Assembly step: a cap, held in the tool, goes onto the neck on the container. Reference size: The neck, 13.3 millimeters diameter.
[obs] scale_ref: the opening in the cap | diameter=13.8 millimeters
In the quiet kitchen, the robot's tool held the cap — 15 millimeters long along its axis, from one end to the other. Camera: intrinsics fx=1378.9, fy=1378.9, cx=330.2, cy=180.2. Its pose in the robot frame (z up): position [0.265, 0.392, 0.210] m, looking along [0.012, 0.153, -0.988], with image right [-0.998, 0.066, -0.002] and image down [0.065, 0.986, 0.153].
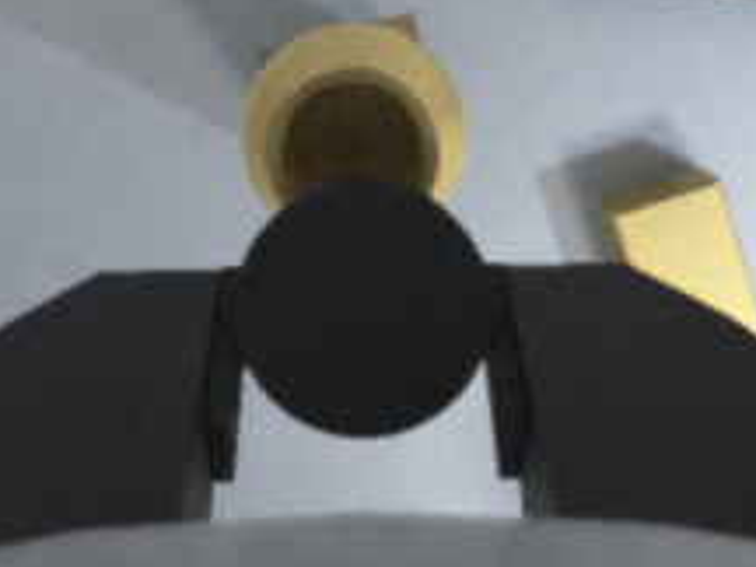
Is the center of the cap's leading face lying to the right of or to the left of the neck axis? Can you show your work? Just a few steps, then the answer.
Leading end at [362, 282], neck at [352, 155]
Gap along the axis ≈ 1.5 mm
Pushed straight on, it lands at [362, 279]
Its miss has a component of 10.6 px to the right
Scale that way ≈ 13.34 px/mm
Offset = 10.6 / 13.34 = 0.8 mm
=> right

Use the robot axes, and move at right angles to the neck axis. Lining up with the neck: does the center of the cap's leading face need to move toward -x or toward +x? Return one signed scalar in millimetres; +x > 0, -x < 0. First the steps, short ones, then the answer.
Move to the right ≈ -0.8 mm, along [-1.00, 0.06, 0.02]
Move toward the bottom of the picture ≈ -9.4 mm, along [0.07, 1.00, 0.07]
x: -0.8 × -1.0 + -9.4 × 0.07 = 0.1 mm
=> +0.1

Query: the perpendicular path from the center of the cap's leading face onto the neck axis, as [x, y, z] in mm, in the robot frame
[0.2, -9.4, -0.7]

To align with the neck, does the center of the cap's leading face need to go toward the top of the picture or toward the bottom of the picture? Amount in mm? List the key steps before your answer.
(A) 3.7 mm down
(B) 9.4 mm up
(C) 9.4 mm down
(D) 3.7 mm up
Leading end at [362, 282], neck at [352, 155]
Gap along the axis ≈ 1.5 mm
Pushed straight on, it lands at [362, 279]
Its miss has a component of 124.7 px toward the bottom of the picture
Scale that way ≈ 13.26 px/mm
Offset = 124.7 / 13.26 = 9.4 mm
=> B

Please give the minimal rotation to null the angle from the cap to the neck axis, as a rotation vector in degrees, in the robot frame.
[-3, 0, 0]

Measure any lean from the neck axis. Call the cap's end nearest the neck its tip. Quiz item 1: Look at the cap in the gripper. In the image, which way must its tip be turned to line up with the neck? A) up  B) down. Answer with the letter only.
A

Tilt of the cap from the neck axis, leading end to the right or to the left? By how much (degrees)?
0°

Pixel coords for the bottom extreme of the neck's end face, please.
[352, 243]

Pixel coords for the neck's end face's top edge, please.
[352, 65]

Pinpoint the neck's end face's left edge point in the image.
[263, 155]

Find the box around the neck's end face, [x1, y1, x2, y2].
[264, 66, 440, 242]

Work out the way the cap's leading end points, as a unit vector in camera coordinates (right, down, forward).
[0.02, -0.04, 1.00]

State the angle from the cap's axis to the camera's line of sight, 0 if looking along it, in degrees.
6

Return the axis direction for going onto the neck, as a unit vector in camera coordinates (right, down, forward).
[0.02, -0.08, 1.00]

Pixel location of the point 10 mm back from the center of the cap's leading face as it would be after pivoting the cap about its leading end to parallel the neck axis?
[363, 306]
